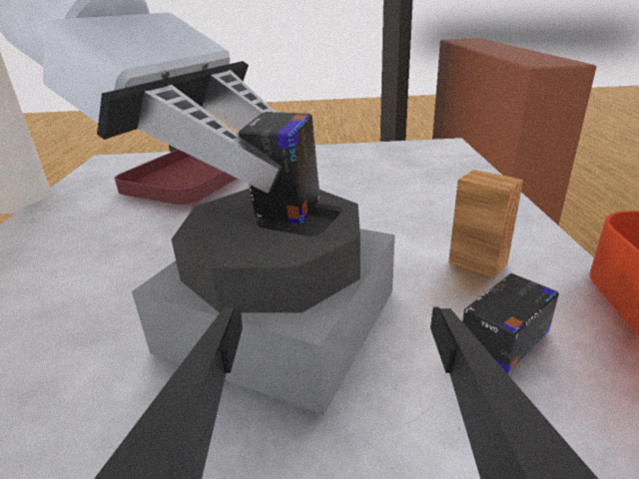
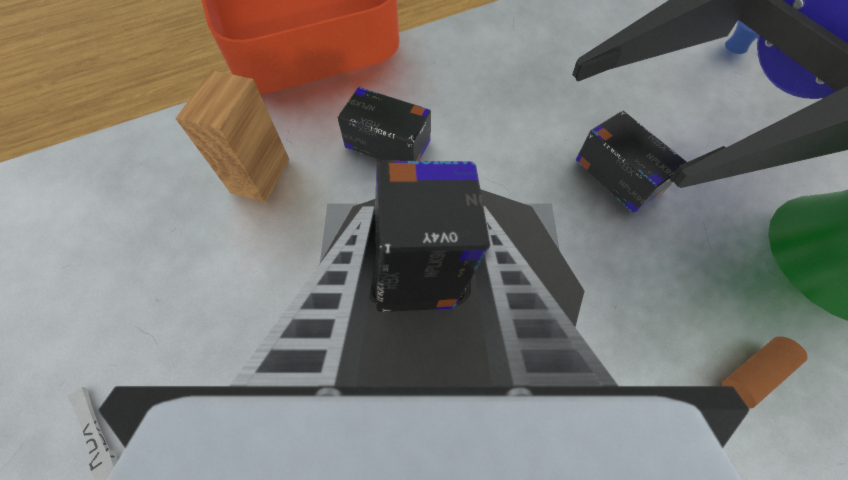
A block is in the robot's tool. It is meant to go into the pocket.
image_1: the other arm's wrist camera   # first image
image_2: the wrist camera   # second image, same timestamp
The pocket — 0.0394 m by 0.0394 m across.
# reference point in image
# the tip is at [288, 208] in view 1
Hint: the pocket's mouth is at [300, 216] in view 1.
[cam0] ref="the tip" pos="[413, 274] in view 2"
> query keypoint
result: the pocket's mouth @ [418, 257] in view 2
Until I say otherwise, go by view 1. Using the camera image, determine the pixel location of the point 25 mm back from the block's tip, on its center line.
[283, 171]

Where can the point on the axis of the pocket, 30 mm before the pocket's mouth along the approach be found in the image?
[297, 169]

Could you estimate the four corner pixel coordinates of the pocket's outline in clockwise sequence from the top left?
[255, 225], [287, 200], [342, 208], [315, 236]

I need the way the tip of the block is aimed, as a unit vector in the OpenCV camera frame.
[0.08, 0.81, 0.58]

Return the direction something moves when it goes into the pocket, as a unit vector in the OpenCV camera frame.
[0.04, 0.88, 0.48]

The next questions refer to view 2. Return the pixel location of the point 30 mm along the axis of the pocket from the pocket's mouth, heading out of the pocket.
[417, 222]

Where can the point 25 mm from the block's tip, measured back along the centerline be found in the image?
[420, 246]

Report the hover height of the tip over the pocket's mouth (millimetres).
3.2

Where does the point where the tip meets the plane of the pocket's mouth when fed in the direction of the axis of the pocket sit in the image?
[413, 277]

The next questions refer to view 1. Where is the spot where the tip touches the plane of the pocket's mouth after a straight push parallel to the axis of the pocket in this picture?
[289, 212]

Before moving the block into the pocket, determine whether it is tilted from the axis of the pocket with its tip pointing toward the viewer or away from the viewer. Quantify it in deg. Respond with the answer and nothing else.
6.2° away

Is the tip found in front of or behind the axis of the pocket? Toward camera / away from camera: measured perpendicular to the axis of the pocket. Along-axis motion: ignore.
behind

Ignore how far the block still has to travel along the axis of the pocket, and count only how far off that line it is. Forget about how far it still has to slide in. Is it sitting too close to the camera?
No

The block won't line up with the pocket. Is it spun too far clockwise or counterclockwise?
It's spun 5.1° too far counterclockwise.

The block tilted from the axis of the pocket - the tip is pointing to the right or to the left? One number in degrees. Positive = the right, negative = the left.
3.1

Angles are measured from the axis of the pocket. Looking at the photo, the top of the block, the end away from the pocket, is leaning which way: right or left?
left

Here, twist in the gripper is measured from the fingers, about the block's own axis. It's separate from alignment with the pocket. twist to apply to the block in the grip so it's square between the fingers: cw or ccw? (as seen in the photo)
cw

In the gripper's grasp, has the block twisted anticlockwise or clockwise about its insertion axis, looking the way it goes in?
Anticlockwise

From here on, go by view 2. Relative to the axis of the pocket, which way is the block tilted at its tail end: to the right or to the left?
right

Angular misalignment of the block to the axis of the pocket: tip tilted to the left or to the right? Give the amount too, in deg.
7.0° left
